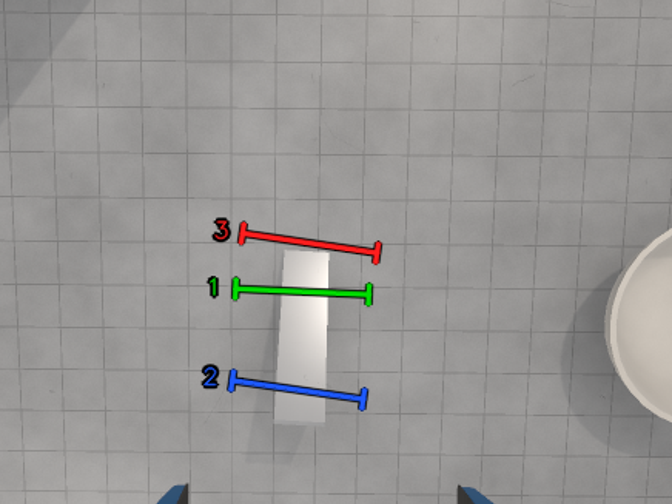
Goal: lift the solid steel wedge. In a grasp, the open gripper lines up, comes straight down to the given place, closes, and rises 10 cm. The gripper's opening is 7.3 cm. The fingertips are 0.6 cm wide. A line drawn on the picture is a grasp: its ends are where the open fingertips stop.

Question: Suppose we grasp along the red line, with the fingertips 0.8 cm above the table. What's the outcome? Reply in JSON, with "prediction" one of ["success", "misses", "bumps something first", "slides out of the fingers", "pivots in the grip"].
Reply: {"prediction": "misses"}
